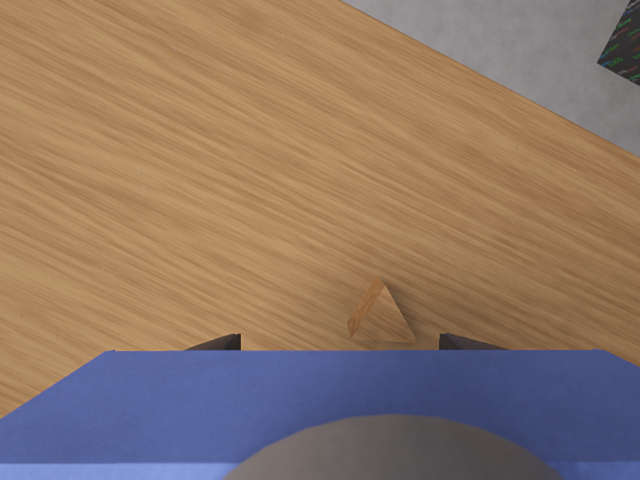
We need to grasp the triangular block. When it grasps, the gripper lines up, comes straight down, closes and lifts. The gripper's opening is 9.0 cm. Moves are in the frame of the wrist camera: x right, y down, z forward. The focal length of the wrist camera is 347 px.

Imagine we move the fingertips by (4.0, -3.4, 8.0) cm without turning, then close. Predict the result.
The fingers miss it, and close on air.

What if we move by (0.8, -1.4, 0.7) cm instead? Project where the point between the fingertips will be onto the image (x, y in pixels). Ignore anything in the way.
(355, 311)

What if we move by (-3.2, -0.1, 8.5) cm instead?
(286, 307)

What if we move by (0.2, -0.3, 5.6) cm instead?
(338, 313)

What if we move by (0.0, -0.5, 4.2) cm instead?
(335, 314)
